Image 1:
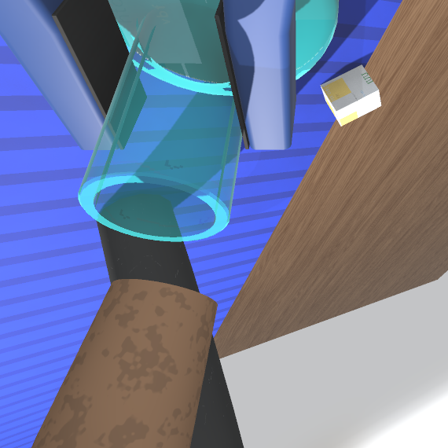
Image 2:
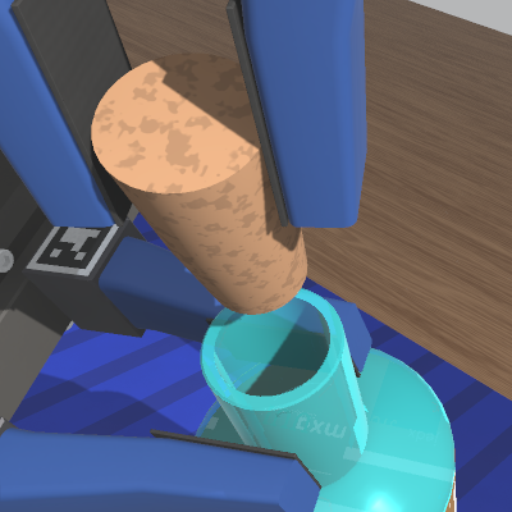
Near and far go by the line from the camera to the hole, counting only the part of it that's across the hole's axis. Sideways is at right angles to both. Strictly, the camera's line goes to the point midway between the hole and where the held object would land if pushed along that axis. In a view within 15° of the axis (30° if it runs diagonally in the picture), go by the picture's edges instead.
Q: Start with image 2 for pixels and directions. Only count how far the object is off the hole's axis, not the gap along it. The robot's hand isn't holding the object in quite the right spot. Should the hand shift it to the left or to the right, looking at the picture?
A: It should shift it to the left.
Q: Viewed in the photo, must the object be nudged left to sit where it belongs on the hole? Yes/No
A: Yes
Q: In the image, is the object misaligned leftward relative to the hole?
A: No
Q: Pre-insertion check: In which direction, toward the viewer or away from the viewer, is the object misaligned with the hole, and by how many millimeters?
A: Away from the viewer, 5 mm
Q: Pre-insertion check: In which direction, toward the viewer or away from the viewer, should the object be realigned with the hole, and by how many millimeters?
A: Toward the viewer, 5 mm
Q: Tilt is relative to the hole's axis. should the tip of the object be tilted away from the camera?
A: no
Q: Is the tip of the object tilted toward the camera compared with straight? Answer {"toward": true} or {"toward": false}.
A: {"toward": false}
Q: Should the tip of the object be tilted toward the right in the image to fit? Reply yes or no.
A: no
